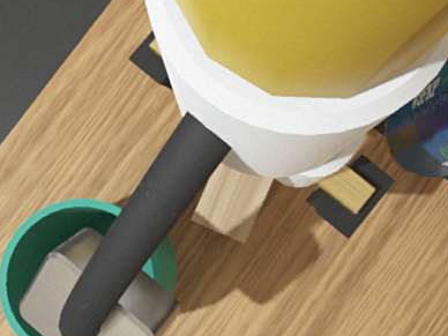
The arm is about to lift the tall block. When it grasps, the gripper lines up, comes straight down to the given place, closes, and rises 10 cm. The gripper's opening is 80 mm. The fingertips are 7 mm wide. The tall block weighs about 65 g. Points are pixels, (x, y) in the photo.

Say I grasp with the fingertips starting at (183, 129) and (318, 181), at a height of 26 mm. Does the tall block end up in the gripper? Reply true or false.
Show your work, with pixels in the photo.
Way in: clear.
The fingers overlap it by 39 mm from their tips.
Width at the pads: 28 mm
Once gripped, the pads press on it head-on.
Weight: about 65 g
Center of mass: (241, 180), 16 mm horizontally from the middle of where it's gripped
The pads can hold that.
Answer: true
